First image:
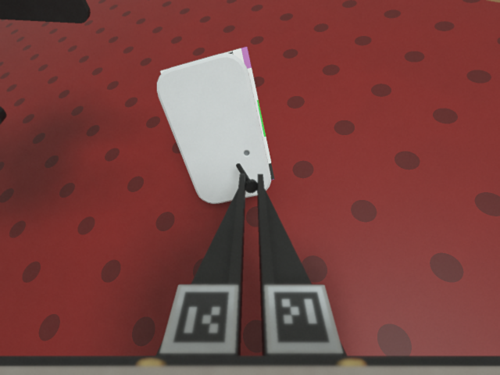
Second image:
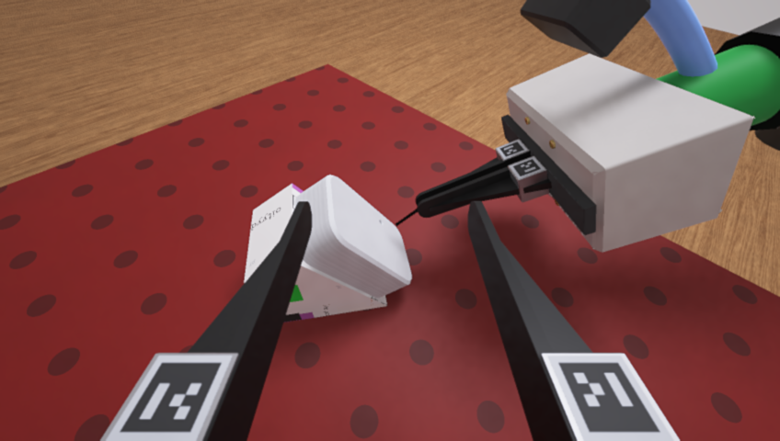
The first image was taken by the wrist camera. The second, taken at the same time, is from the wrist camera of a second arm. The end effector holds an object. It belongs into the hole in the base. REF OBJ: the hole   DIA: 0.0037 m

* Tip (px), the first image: (238, 165)
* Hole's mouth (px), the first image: (246, 153)
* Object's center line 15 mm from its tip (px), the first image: (245, 177)
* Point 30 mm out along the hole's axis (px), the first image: (245, 171)
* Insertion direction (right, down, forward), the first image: [0.00, -0.45, 0.89]
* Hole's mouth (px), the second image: (381, 222)
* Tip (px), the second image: (395, 225)
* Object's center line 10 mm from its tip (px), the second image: (407, 216)
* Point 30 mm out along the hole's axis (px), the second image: (417, 202)
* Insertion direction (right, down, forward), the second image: [-0.83, 0.46, 0.32]
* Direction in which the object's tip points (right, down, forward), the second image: [-0.82, 0.57, 0.00]
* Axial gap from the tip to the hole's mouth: 8.9 mm
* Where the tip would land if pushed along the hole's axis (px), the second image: (385, 230)
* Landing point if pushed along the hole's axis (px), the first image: (238, 160)
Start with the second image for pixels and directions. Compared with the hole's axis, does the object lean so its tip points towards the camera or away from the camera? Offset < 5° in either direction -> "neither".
Towards
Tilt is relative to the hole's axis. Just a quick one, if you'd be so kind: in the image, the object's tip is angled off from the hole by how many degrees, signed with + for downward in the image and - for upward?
+6°
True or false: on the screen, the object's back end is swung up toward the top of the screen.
True
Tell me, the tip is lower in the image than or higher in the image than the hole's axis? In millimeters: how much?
6.6 mm lower
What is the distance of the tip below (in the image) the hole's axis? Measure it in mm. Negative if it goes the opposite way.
6.6
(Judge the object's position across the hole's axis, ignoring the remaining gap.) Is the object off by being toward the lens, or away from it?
Toward the lens, 1.3 mm.
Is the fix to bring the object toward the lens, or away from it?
Away from the lens, 1.3 mm.
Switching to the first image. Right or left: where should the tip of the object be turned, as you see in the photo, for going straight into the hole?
right
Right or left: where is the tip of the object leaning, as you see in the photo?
left
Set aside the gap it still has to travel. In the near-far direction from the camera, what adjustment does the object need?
Move it nearer the camera.
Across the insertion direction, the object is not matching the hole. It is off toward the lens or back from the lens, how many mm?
Back from the lens, 5.1 mm.
